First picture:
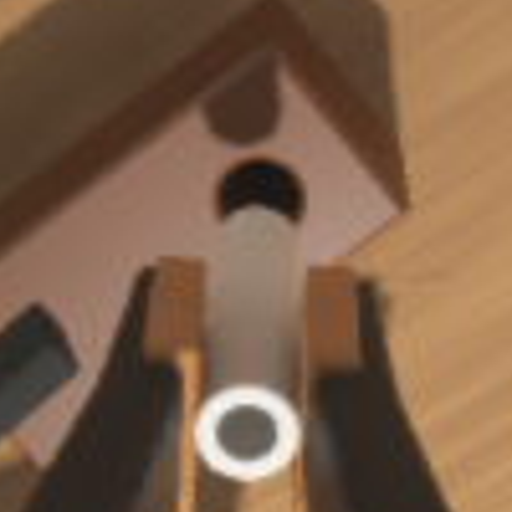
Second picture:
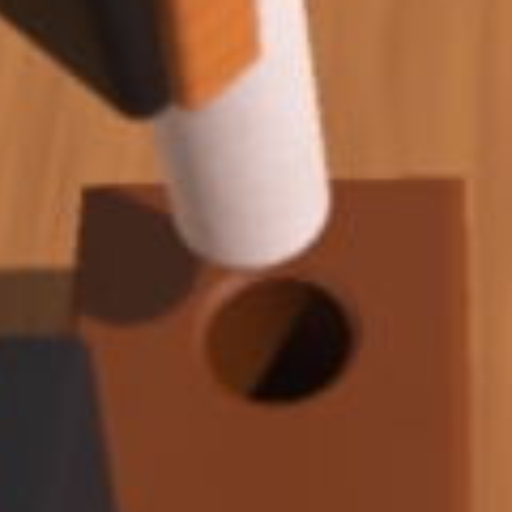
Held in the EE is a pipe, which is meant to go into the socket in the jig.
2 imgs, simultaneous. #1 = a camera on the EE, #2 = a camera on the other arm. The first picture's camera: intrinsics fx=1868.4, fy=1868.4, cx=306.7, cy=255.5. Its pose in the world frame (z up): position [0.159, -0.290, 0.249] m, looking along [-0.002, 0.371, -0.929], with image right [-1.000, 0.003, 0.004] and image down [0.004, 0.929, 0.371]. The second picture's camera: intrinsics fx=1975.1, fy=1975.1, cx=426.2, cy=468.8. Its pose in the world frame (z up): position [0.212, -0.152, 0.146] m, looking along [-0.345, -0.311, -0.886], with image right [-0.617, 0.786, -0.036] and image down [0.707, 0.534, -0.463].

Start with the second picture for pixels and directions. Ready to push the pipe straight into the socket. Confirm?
Yes. It's lined up and straight, so slide it straight in.
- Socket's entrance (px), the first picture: (259, 200)
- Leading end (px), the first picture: (256, 246)
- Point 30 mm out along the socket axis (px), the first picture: (254, 292)
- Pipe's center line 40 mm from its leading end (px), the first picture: (249, 395)
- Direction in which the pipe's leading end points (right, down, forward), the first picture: [-0.01, -0.37, 0.93]
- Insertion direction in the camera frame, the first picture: [0.00, -0.37, 0.93]
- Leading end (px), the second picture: (250, 202)
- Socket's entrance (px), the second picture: (276, 333)
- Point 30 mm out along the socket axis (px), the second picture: (222, 58)
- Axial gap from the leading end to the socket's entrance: 15.9 mm
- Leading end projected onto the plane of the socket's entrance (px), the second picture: (276, 333)
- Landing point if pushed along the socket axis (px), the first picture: (259, 200)
